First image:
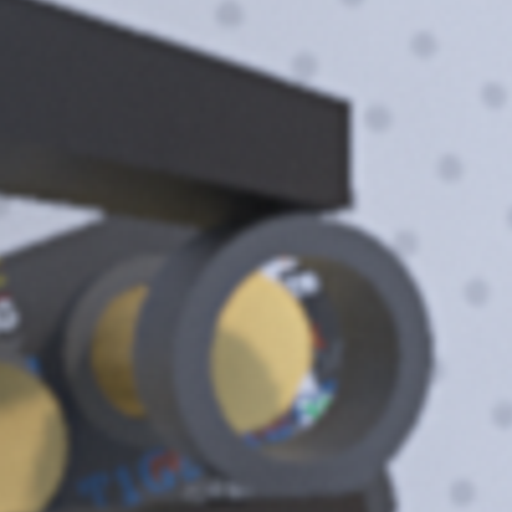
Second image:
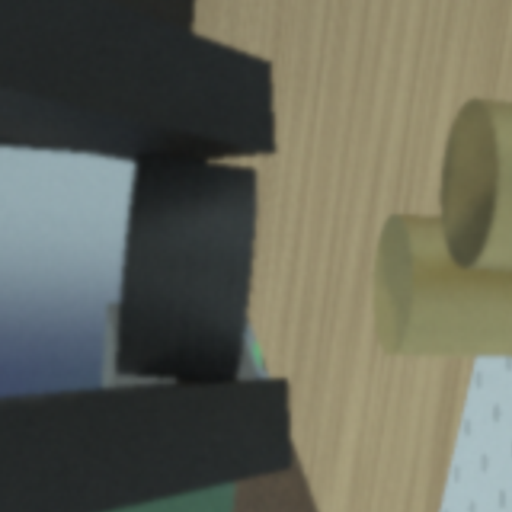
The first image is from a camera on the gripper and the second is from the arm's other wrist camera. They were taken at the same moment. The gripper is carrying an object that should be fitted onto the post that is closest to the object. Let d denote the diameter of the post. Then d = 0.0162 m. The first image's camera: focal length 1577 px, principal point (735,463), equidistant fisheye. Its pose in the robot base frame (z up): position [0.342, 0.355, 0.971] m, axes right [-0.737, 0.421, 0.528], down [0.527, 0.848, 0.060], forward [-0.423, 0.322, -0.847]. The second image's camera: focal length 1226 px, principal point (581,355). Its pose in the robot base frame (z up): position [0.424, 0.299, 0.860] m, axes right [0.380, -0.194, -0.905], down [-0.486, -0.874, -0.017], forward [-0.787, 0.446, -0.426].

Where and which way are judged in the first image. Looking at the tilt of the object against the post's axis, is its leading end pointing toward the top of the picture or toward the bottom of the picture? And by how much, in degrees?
4.2° up

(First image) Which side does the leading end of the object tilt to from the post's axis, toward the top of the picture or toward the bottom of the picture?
Up
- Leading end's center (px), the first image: (255,349)
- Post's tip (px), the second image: (391,284)
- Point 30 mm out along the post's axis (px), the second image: (110,272)
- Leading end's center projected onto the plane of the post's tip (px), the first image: (213,351)
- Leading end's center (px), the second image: (246,276)

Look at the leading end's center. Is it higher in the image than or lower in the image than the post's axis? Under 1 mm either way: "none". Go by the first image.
none
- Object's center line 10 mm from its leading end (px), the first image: (299,357)
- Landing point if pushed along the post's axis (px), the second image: (396,283)
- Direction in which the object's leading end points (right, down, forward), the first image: [-0.62, -0.13, 0.77]
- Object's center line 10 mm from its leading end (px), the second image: (147,265)

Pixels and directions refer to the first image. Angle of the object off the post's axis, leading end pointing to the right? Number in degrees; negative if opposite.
-6.8

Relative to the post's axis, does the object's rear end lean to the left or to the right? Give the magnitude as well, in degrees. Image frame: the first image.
6.8° right
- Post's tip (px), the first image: (231,349)

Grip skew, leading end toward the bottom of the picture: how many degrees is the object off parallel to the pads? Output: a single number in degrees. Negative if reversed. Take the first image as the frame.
-8.2

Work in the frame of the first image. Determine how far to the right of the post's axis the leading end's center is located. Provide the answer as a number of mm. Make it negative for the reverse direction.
-1.8
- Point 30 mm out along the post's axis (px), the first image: (319,347)

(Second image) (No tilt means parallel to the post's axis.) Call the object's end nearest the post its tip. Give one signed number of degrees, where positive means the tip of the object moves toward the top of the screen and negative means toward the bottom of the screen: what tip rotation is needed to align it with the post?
3.9

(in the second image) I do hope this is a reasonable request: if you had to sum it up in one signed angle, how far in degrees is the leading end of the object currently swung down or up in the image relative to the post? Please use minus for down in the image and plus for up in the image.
-3.9°
